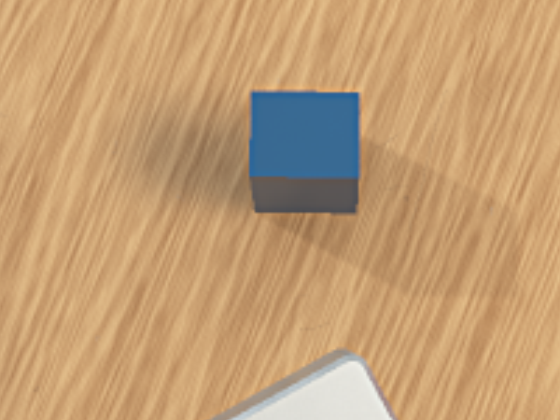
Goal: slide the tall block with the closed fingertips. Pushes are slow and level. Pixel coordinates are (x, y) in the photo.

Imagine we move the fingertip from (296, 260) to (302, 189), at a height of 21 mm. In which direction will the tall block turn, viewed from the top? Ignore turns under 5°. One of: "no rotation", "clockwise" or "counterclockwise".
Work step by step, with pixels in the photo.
In the photo, it goes mostly up.
The center of mass is at (305, 154). Projected to the push's height, it's at (305, 160).
The push's line passes through the center of mass.
Pushing up, through the center of mass, slides it with almost no turn.
Answer: no rotation
